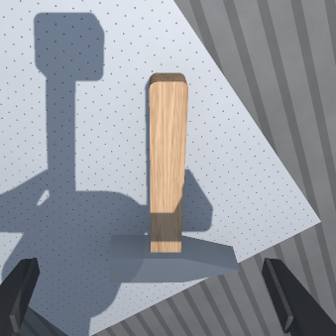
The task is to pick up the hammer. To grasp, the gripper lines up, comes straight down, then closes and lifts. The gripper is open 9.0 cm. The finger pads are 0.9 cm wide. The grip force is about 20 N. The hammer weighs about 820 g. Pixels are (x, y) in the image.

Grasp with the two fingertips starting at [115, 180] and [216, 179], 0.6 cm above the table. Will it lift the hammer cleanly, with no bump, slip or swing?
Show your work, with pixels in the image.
Way in: clear.
The fingers overlap it by 1.7 cm from their tips.
Width at the pads: 2.8 cm
Once gripped, the pads press on it head-on.
Weight: about 820 g
Center of mass: [161, 252], 7.8 cm horizontally from the middle of where it's gripped
That's more twist than the pads can resist.
Answer: No.
